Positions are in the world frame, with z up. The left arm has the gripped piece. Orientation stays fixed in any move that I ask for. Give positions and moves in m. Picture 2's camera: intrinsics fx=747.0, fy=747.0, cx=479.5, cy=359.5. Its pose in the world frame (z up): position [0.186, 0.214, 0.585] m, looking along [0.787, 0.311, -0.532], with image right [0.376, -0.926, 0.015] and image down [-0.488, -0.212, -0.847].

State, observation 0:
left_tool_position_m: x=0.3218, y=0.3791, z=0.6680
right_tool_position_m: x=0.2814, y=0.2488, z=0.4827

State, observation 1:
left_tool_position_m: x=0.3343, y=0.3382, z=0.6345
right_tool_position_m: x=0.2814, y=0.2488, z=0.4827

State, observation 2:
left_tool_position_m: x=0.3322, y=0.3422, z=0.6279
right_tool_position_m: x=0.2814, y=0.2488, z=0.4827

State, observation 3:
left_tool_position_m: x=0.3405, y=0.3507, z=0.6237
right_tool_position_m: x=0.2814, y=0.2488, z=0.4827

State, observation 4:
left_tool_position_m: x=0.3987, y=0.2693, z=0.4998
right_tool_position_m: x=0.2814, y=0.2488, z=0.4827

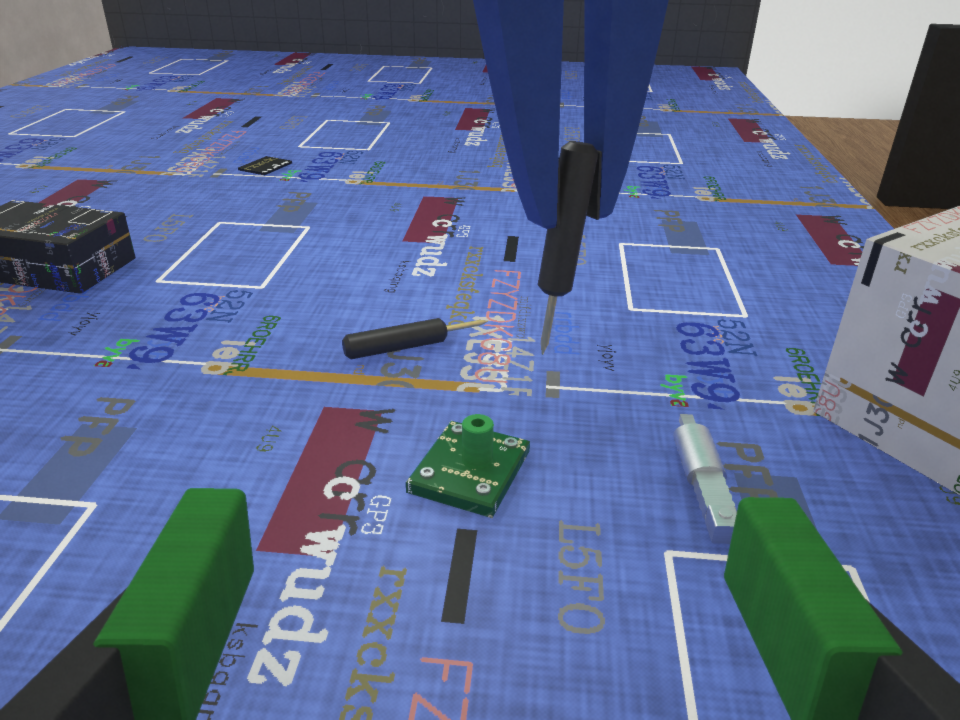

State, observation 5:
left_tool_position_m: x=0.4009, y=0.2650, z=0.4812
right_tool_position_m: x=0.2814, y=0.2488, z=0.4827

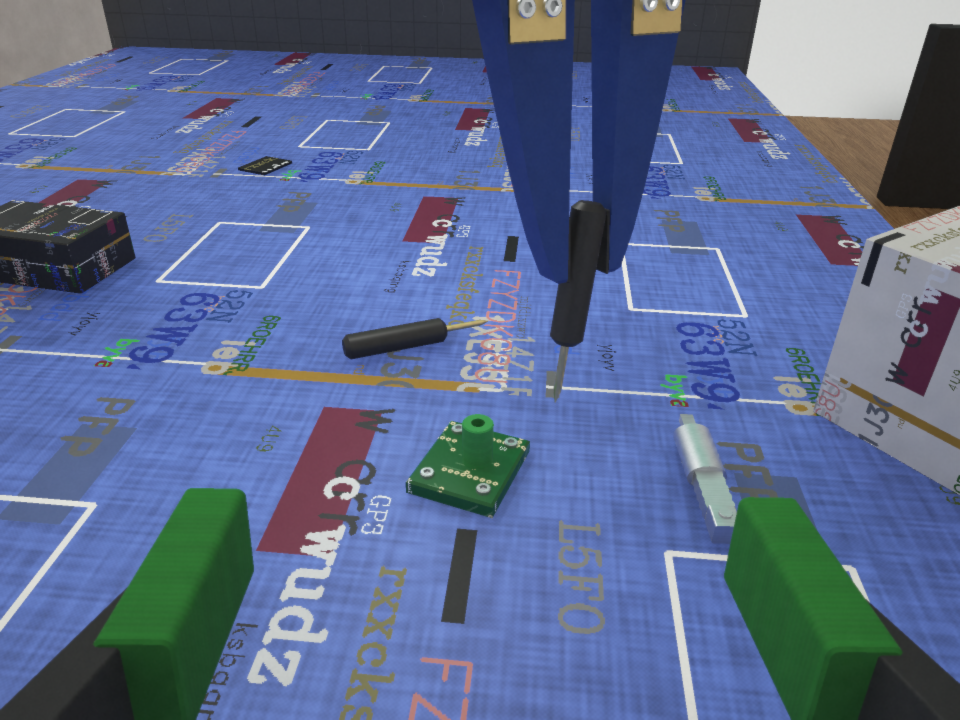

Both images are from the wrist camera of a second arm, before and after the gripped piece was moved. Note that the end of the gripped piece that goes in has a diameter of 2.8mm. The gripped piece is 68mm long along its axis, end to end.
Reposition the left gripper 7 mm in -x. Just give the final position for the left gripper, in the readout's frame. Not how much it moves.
x=0.3939, y=0.2650, z=0.4812
